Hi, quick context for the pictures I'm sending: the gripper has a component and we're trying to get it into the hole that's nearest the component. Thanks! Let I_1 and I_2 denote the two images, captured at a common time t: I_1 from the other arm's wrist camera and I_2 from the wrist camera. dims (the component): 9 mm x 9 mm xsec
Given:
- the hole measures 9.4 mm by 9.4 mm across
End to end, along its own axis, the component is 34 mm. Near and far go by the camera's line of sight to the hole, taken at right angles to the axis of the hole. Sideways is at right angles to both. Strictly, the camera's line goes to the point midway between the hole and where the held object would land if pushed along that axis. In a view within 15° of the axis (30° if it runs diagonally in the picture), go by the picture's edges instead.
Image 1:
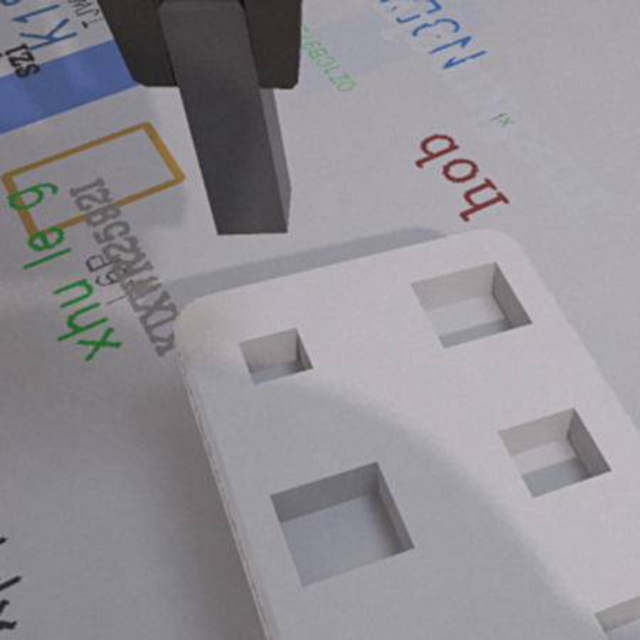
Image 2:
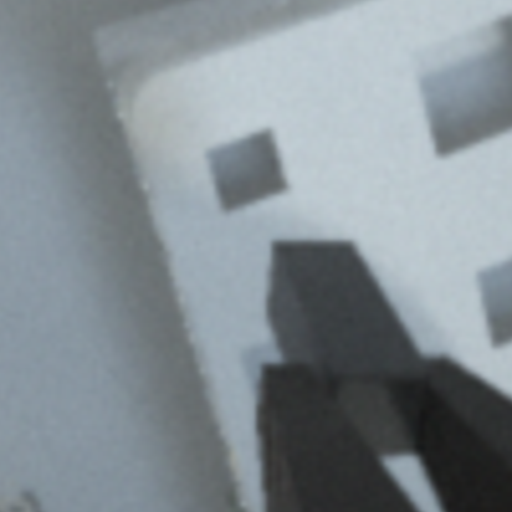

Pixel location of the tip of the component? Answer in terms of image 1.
(256, 214)

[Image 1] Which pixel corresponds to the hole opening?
(275, 355)

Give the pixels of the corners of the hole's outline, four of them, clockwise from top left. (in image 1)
(238, 342), (296, 327), (313, 368), (253, 385)

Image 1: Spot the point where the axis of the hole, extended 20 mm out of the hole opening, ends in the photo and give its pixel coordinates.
(259, 263)

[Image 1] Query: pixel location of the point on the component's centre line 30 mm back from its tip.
(211, 12)

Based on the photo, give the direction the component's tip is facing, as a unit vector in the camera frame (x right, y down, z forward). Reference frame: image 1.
[-0.06, 0.63, 0.77]

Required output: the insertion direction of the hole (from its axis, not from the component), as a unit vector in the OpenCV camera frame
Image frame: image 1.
[-0.10, 0.64, 0.76]

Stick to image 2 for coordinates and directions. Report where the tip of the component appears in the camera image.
(307, 275)

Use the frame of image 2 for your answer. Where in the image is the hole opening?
(247, 170)

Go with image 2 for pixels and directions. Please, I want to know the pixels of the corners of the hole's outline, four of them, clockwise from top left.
(203, 150), (271, 127), (289, 190), (222, 213)

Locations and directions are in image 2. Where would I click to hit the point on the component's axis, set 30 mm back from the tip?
(368, 400)

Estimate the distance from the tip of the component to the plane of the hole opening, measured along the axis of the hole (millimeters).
31 mm

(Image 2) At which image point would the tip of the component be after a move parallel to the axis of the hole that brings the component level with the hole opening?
(254, 187)

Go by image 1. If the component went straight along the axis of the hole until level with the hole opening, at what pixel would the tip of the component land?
(281, 366)

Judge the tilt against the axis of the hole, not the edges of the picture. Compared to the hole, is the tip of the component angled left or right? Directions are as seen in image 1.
Right.

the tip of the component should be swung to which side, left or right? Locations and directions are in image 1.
left

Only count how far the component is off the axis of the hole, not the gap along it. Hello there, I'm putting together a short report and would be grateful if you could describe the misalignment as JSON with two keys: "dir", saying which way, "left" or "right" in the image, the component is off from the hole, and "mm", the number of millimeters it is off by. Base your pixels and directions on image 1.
{"dir": "right", "mm": 1}

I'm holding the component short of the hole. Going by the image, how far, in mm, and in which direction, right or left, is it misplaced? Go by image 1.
1 mm, right

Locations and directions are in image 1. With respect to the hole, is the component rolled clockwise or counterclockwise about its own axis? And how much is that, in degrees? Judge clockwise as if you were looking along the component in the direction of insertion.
Clockwise, 19°

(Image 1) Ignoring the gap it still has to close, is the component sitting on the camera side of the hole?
Yes

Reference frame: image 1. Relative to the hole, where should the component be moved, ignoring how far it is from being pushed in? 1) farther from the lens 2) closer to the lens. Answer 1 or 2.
1

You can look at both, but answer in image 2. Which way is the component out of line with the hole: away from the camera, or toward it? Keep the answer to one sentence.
It is out of line away from the camera.

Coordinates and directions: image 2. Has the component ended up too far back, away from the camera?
Yes
